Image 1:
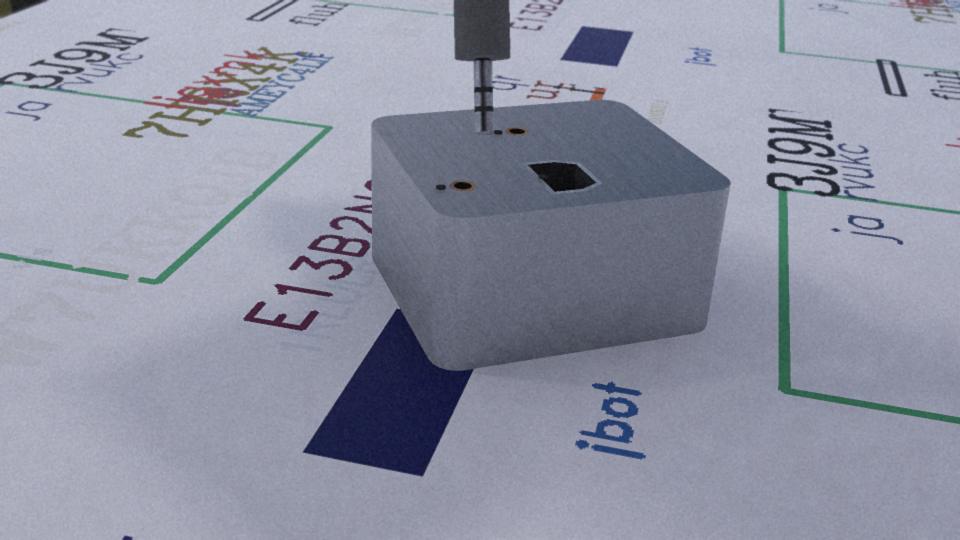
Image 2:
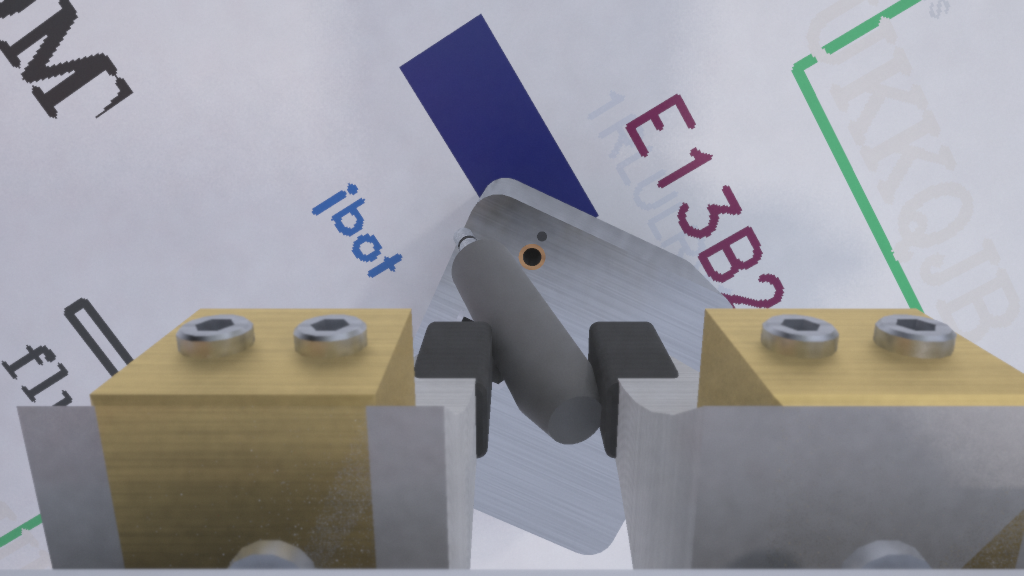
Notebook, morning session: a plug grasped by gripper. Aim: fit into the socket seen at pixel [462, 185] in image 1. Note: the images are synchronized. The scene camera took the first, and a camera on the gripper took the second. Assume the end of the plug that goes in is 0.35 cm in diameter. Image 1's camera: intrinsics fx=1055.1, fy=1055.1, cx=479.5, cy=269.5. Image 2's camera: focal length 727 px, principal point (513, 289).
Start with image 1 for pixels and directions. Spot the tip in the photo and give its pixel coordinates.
(484, 134)

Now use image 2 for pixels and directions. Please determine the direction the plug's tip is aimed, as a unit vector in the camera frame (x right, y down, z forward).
[-0.29, -0.45, 0.85]

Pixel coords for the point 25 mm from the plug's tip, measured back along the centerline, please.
(501, 299)

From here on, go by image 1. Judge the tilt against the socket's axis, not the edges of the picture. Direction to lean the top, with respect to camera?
Toward the camera.

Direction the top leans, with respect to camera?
Away from the camera.

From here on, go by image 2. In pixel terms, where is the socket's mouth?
(532, 257)

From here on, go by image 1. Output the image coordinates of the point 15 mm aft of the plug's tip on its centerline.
(482, 52)

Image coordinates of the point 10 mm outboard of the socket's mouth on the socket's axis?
(464, 139)

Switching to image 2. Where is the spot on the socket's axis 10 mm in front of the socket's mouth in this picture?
(531, 267)

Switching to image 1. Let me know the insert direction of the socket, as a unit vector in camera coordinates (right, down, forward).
[-0.05, 0.88, 0.47]

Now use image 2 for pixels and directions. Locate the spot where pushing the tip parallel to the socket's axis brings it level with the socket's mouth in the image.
(470, 221)

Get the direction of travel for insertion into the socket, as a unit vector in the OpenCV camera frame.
[0.03, -0.24, 0.97]

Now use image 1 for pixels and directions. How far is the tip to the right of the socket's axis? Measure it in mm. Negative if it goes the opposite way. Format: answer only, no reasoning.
3.7

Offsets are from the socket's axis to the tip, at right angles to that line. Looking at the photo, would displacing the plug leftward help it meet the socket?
Yes

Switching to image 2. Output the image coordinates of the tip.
(462, 235)

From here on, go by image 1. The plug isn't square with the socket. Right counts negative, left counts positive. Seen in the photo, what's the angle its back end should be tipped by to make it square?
-4°

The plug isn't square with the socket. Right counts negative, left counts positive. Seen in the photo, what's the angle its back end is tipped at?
4°

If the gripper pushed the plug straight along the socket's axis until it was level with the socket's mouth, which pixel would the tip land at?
(480, 215)

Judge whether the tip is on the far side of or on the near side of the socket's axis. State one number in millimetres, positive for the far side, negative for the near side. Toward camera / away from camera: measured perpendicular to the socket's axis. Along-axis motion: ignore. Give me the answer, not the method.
-13.7
